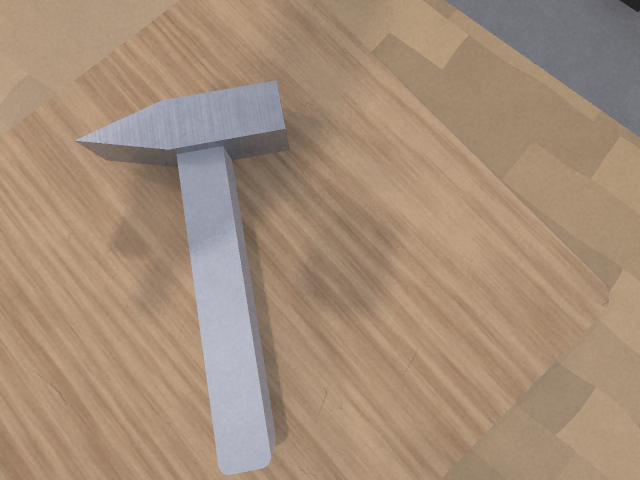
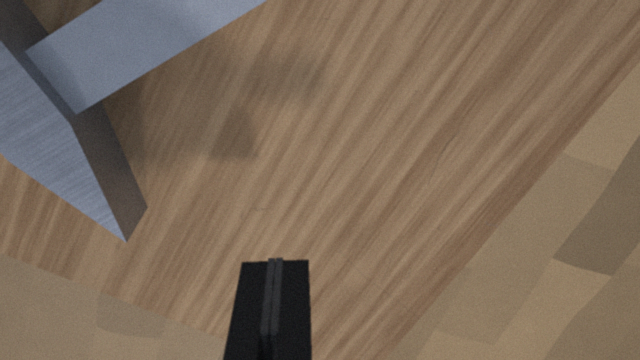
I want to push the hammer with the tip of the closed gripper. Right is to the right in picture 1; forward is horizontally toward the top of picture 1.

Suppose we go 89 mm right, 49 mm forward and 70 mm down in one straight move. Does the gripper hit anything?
Yes.
